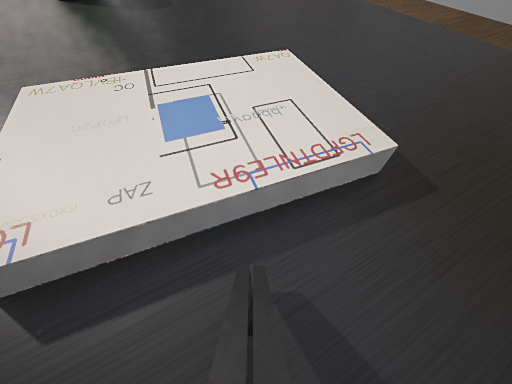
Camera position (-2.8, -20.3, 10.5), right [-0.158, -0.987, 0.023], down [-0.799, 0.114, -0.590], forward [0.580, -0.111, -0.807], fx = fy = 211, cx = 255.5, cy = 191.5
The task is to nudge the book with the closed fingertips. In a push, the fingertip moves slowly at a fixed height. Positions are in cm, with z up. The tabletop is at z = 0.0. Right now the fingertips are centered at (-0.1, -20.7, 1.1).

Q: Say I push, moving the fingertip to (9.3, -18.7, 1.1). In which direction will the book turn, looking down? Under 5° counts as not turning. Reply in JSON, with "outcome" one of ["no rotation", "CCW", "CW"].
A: {"outcome": "no rotation"}
